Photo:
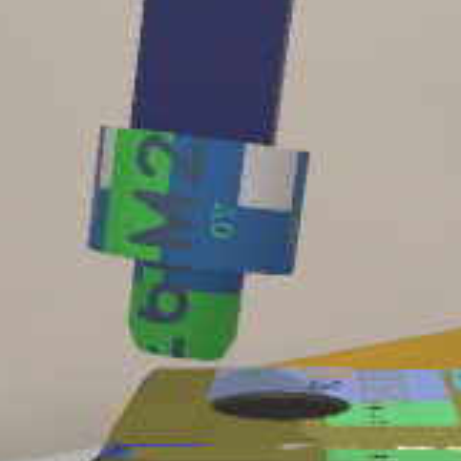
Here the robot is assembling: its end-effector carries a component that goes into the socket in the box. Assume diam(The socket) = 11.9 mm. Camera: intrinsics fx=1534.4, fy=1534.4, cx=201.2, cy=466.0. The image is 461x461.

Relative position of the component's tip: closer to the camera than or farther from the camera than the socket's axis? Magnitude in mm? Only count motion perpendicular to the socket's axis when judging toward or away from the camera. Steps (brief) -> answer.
Tip at [179, 352], socket at [280, 405]
Gap along the axis ≈ 0.8 mm
Pushed straight in, it lands at [179, 359]
Its miss has a component of 45.4 px farther from the camera
Scale that way ≈ 1.92 px/mm
Offset = 45.4 / 1.92 = 23.6 mm
=> 23.6 mm farther

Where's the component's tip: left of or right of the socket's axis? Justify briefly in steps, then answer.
Tip at [179, 352], socket at [280, 405]
Gap along the axis ≈ 0.8 mm
Pushed straight in, it lands at [179, 359]
Its miss has a component of 100.4 px left
Scale that way ≈ 10.13 px/mm
Offset = 100.4 / 10.13 = 9.9 mm
=> left

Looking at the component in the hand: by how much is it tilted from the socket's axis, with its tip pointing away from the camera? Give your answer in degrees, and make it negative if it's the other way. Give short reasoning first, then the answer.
If it were straight, the component would be seen about 80° from end-on
It's seen about 83° from end-on
Its tail end leans 83 - 80 = 3° farther from the camera, so its tip points closer to the camera
=> -3

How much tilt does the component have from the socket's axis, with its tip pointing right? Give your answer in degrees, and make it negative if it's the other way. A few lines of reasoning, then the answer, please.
Tip at [179, 352]
30 mm back along its center line: [214, 63]
If it were straight, that would be at [176, 60]
The difference has a component of 37.9 px right
At about 9.82 px/mm, that's 37.9 / 9.82 = 3.9 mm
Its tail end leans asin(3.9 / 30) = 7° that way, so its tip points left
=> -7
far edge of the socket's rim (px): [278, 392]
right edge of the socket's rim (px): [345, 405]
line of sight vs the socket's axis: 78°
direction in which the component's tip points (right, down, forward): [-0.12, 0.97, 0.20]
